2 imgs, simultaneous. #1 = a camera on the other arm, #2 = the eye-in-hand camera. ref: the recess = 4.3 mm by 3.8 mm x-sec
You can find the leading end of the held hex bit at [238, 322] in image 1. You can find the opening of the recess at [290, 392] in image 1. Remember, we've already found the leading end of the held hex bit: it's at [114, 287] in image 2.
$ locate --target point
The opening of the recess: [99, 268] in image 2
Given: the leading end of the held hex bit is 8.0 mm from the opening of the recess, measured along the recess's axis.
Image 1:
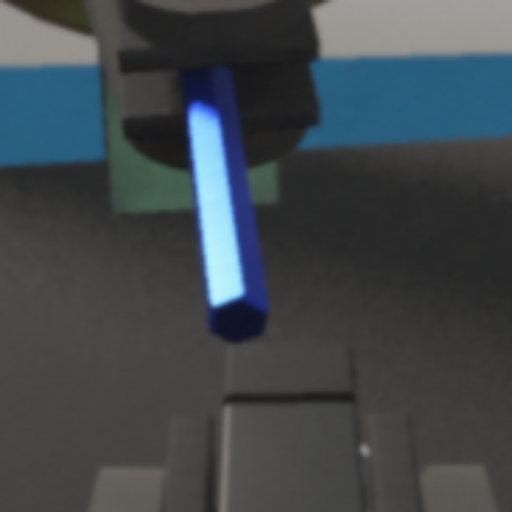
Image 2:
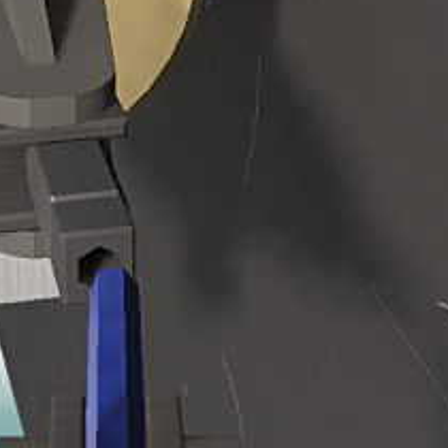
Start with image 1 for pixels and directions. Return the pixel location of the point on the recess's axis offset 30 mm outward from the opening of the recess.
[286, 179]
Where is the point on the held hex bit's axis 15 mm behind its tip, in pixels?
[219, 183]
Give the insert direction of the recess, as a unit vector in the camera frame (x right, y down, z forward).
[-0.02, 0.24, -0.97]
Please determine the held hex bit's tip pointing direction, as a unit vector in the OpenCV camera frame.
[0.09, 0.41, -0.91]
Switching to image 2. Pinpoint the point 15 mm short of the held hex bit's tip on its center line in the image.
[115, 385]
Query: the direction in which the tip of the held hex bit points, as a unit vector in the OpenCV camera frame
[0.01, -0.22, 0.98]
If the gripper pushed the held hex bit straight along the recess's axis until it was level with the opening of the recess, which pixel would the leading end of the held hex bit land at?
[96, 237]
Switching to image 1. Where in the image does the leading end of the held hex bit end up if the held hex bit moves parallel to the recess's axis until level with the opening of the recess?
[236, 389]
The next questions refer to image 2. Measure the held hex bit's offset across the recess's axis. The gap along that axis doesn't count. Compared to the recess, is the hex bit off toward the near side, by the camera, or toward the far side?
Toward the near side, 3.0 mm.
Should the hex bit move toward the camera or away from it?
away
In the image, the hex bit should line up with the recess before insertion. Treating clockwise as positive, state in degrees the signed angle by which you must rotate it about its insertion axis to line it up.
-22°
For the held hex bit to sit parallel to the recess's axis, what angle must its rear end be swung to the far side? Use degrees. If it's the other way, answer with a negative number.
9
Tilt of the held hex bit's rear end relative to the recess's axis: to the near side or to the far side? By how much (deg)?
Near side, 9 deg
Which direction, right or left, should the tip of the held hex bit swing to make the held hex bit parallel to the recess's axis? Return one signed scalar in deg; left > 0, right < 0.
9
